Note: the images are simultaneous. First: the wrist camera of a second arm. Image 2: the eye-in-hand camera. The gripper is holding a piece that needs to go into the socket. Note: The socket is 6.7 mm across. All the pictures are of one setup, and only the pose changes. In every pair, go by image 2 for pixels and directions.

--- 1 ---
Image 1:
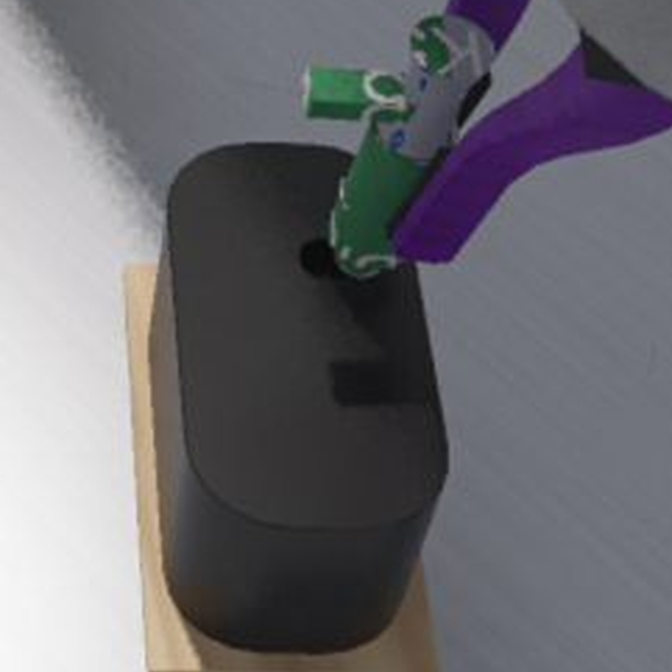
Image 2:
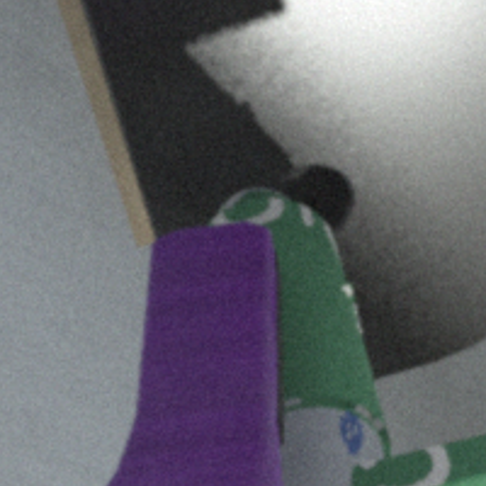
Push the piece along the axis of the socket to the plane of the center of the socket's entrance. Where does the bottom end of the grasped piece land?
(255, 218)

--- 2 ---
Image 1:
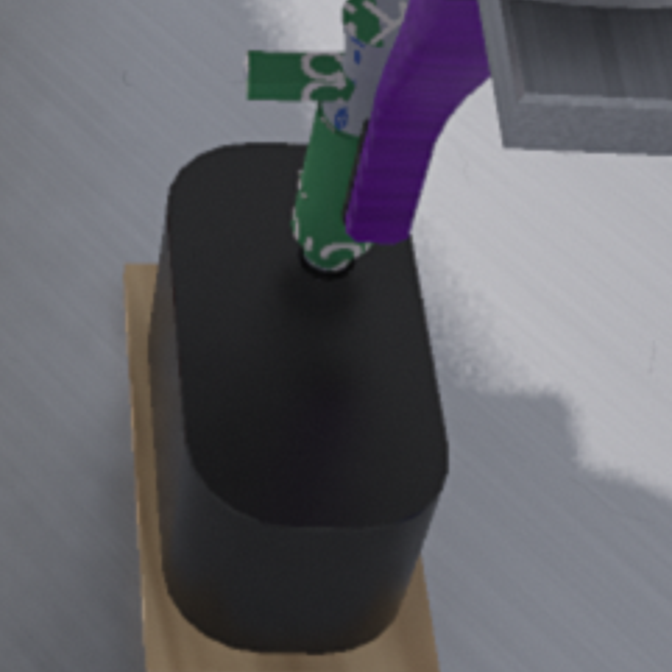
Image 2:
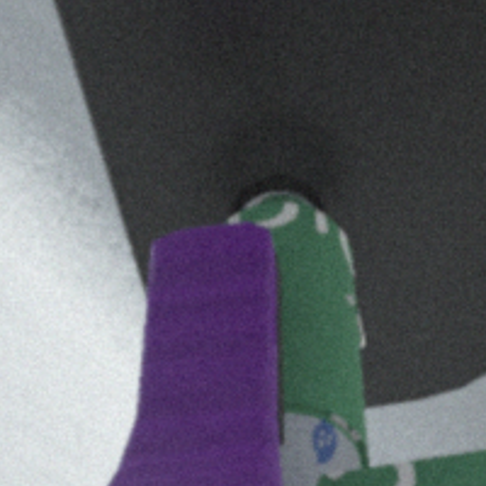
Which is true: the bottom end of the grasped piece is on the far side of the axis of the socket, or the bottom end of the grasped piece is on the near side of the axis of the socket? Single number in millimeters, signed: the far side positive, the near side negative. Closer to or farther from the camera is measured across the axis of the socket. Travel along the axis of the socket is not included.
0.0
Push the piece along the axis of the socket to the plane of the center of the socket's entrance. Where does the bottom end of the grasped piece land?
(278, 216)

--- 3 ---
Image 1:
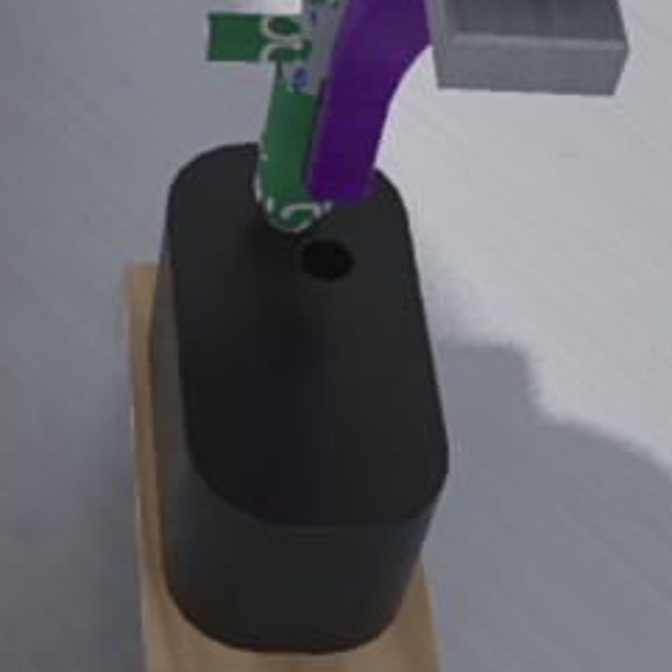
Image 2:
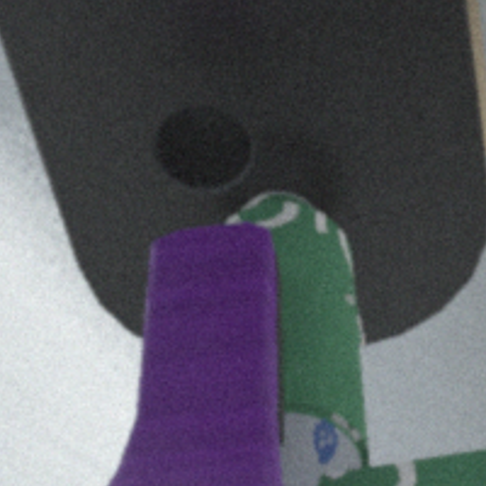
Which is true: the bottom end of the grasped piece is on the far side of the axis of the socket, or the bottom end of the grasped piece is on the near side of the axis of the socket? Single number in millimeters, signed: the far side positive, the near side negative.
6.1
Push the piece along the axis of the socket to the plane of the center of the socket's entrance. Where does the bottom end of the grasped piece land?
(278, 224)
